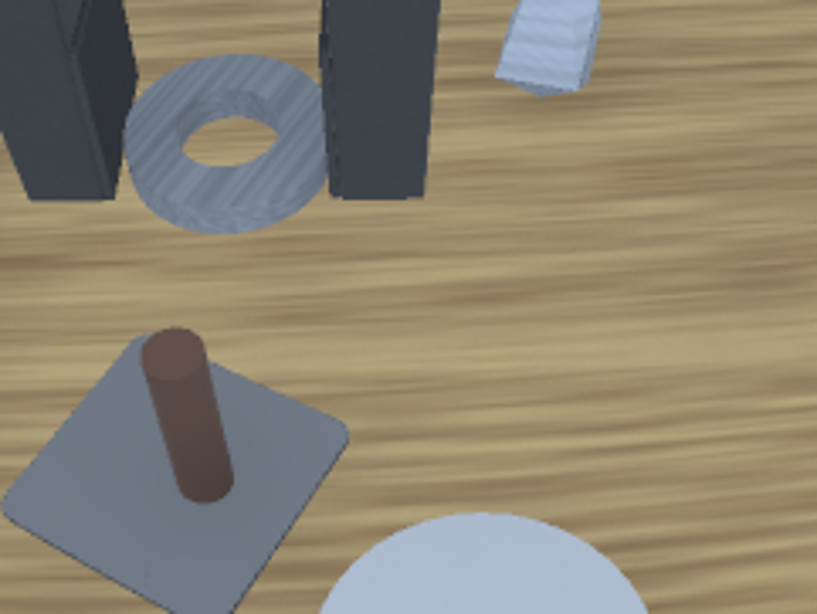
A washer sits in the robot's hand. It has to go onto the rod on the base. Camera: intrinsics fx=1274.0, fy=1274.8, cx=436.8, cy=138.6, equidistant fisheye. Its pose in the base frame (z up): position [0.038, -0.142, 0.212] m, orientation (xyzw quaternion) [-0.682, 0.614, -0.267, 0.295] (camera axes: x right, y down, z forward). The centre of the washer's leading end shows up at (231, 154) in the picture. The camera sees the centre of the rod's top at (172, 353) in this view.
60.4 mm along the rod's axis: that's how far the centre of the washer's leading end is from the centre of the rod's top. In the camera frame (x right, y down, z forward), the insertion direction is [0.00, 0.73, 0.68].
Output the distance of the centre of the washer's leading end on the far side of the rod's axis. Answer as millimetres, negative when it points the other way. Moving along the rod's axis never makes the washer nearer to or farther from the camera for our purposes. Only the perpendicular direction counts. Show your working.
Bottom at (231, 154), rod at (172, 353)
Gap along the axis ≈ 60.4 mm
Pushed straight on, it lands at (275, 427)
Its miss has a component of 93.7 px closer to the camera
Scale that way ≈ 4.89 px/mm
Offset = 93.7 / 4.89 = 19.2 mm
Answer: -19.2

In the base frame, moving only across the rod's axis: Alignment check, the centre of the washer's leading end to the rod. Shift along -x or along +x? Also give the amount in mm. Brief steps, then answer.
Move right ≈ -14.0 mm, along [0.38, -0.93, 0.00]
Move farther from the camera ≈ 19.1 mm, along [0.93, 0.38, 0.00]
x: -14.0 × 0.38 + 19.1 × 0.93 = 12.4 mm
Answer: +x, 12.4 mm

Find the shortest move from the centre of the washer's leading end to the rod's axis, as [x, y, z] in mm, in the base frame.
[12.5, 20.2, 0.0]

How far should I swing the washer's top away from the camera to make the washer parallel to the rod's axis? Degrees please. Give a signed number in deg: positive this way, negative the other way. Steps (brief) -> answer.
If it were straight, the washer would be seen about 47° from end-on
It's seen about 43° from end-on
Its top leans 47 - 43 = 4° closer to the camera, so its bottom points farther from the camera
Answer: 4

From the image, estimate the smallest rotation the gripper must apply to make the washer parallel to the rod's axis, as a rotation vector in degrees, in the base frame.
[-1, 4, 0]

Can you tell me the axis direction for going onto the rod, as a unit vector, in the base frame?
[0.00, 0.00, -1.00]

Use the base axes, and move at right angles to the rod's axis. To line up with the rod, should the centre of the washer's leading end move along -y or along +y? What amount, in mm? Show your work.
Move right ≈ -14.0 mm, along [0.38, -0.93, 0.00]
Move farther from the camera ≈ 19.1 mm, along [0.93, 0.38, 0.00]
y: -14.0 × -0.93 + 19.1 × 0.38 = 20.3 mm
Answer: +y, 20.3 mm
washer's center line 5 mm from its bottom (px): (227, 127)
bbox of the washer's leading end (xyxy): [130, 82, 333, 235]
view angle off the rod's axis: 39 degrees
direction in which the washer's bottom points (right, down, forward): [-0.01, 0.68, 0.73]
